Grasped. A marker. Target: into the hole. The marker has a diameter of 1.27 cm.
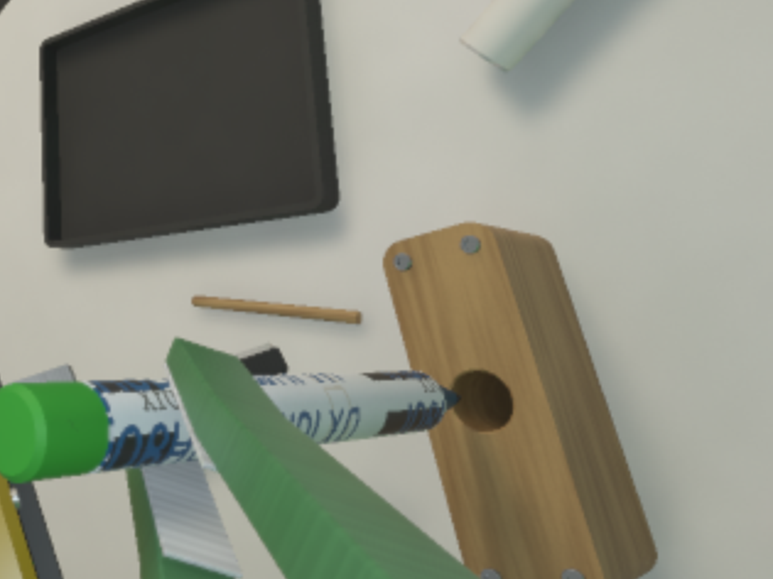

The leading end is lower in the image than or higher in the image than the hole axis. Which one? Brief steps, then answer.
Leading end at (458, 397), hole at (480, 401)
Gap along the axis ≈ 2.3 mm
Pushed straight in, it lands at (463, 396)
Its miss has a component of 6.3 px up in the image
Scale that way ≈ 4.63 px/mm
Offset = 6.3 / 4.63 = 1.4 mm
So: higher
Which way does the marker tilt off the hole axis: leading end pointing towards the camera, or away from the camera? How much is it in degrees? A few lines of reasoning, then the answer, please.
Leading end at (458, 397)
50 mm back along its center line: (344, 406)
If it were straight, that would be at (348, 409)
The difference has a component of 3.4 px away from the camera
At about 4.8 px/mm, that's 3.4 / 4.8 = 0.7 mm
Its back end leans asin(0.7 / 50) = 1° that way, so its leading end points towards the camera
So: towards, 1°
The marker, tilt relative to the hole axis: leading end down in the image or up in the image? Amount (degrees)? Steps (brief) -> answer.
Leading end at (458, 397)
50 mm back along its center line: (344, 406)
If it were straight, that would be at (348, 409)
The difference has a component of 3.4 px up in the image
At about 5.48 px/mm, that's 3.4 / 5.48 = 0.6 mm
Its back end leans asin(0.6 / 50) = 1° that way, so its leading end points down in the image
So: down, 1°
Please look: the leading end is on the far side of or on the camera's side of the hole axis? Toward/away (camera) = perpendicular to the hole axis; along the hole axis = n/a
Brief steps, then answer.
Leading end at (458, 397), hole at (480, 401)
Gap along the axis ≈ 2.3 mm
Pushed straight in, it lands at (463, 396)
Its miss has a component of 15.6 px away from the camera
Scale that way ≈ 4.47 px/mm
Offset = 15.6 / 4.47 = 3.5 mm
So: far side
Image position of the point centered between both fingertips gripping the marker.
(180, 410)
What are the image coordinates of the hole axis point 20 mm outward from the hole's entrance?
(442, 405)
